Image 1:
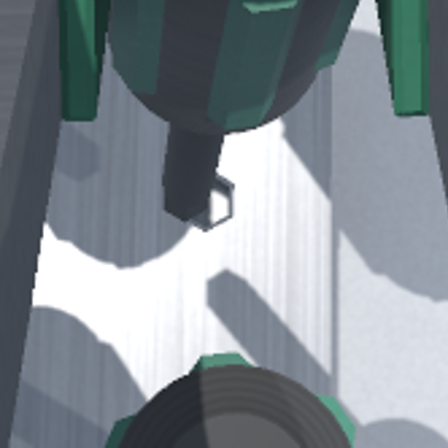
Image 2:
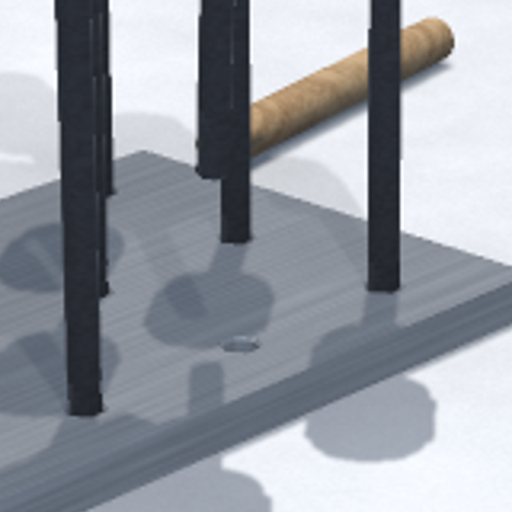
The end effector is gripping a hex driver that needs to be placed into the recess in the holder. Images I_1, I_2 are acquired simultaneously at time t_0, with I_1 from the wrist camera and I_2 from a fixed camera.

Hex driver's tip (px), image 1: [184, 197]
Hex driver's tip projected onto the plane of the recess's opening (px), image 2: [214, 345]
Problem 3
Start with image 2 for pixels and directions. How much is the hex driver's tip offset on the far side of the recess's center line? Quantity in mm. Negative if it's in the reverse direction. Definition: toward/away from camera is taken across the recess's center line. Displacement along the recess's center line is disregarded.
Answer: -0.2
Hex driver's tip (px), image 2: [212, 175]
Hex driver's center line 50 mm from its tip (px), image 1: [202, 100]
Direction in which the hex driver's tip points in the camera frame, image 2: [-0.04, 0.93, 0.38]
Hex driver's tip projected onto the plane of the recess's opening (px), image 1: [181, 225]
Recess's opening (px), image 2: [240, 344]
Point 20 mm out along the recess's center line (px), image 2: [239, 213]
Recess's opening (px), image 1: [205, 199]
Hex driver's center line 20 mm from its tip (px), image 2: [216, 38]
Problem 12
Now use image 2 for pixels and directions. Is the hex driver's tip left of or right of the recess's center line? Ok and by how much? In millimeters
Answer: Left, 3.7 mm
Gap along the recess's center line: 25.8 mm
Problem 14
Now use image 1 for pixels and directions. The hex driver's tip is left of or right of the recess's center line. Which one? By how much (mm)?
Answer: Left, 2.6 mm
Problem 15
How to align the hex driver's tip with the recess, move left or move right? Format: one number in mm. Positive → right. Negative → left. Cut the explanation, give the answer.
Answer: +2.6
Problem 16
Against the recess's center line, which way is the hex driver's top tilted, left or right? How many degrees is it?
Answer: Right, 1 degree
